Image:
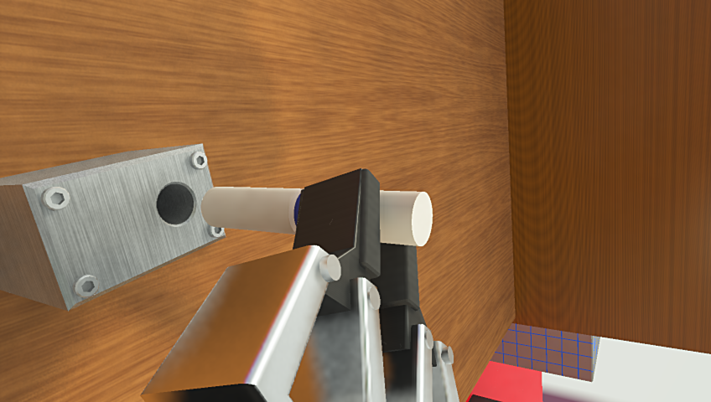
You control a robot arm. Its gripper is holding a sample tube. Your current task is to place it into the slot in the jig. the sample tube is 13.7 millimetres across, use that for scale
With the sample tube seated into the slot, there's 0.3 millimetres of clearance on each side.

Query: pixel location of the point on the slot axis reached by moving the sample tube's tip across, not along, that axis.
(204, 204)
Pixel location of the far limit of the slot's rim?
(194, 204)
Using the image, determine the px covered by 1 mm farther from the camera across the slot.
2.6
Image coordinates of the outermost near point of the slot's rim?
(157, 203)
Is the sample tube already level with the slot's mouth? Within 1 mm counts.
no
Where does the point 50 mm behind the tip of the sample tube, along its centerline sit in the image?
(339, 214)
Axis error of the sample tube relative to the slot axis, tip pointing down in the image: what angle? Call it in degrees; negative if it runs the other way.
-2
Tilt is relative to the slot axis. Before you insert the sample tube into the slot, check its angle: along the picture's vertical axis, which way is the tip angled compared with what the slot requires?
Up
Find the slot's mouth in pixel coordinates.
(177, 204)
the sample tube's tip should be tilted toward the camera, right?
no
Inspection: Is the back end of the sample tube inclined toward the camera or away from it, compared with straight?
The back end is inclined 3° away from the camera.
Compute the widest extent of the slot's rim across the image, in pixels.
41 px
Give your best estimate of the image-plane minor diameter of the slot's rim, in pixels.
37 px
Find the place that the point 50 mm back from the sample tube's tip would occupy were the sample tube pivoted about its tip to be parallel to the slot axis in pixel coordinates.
(335, 209)
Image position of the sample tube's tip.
(215, 206)
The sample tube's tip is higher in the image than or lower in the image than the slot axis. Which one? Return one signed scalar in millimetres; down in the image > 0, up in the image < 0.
0.6
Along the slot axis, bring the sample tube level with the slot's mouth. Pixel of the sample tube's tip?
(188, 206)
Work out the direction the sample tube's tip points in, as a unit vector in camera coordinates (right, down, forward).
[-0.86, -0.04, 0.50]
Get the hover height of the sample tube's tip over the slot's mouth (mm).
15.1 mm
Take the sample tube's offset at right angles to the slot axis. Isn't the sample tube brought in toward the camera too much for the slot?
No
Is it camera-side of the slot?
No.
